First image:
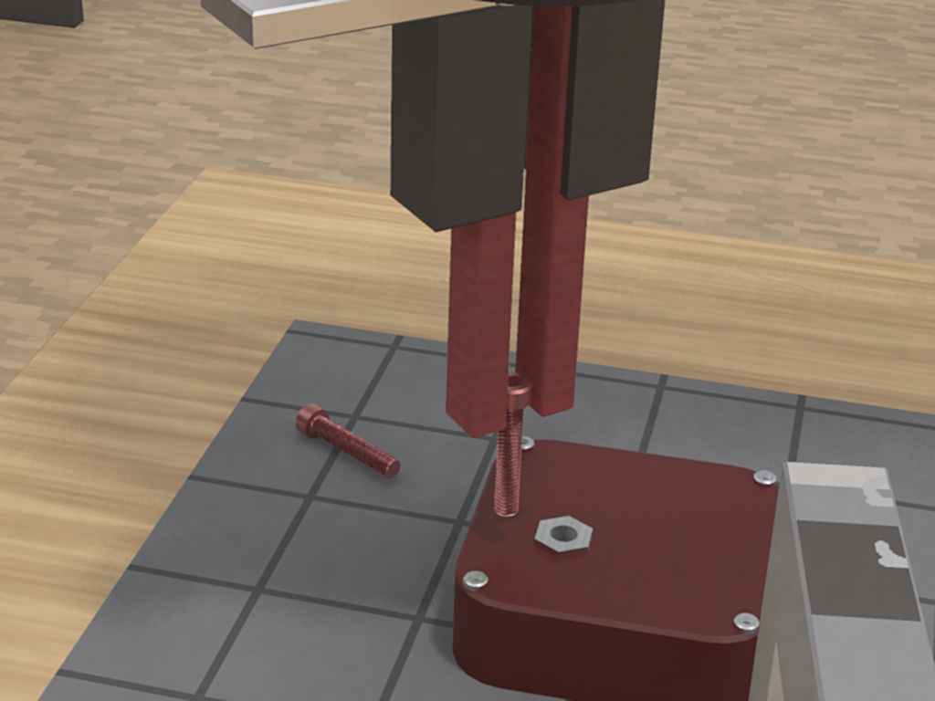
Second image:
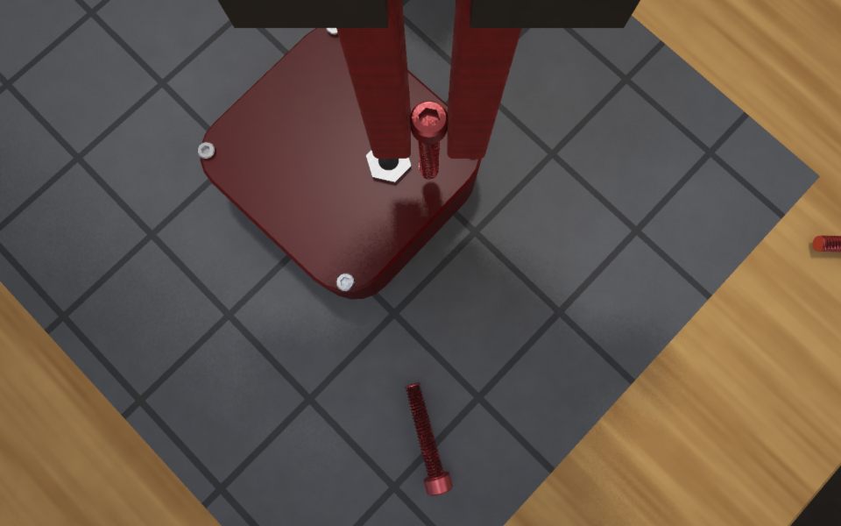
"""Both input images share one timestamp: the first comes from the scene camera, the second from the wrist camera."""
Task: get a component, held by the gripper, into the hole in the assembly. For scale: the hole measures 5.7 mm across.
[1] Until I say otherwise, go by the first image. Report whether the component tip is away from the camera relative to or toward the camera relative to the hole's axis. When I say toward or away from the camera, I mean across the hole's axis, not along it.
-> toward

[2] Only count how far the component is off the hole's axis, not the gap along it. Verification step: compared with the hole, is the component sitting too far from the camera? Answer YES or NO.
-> NO

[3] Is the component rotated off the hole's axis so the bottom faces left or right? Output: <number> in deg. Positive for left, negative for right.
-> 0

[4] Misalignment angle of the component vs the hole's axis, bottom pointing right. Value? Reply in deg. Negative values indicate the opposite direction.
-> 0

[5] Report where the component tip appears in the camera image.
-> [506, 510]

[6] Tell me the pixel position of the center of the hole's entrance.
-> [563, 533]

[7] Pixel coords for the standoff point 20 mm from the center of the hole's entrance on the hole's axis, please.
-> [569, 452]

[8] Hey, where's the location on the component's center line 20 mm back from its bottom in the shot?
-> [510, 427]

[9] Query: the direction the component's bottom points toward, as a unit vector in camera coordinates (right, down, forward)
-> [-0.03, 0.86, 0.51]

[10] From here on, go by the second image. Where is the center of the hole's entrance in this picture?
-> [388, 160]

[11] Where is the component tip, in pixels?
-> [429, 170]

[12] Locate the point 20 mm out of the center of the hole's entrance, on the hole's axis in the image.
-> [381, 129]

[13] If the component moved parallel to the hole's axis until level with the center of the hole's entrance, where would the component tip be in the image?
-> [429, 178]

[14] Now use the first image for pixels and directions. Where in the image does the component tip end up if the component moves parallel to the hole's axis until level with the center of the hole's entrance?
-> [504, 535]
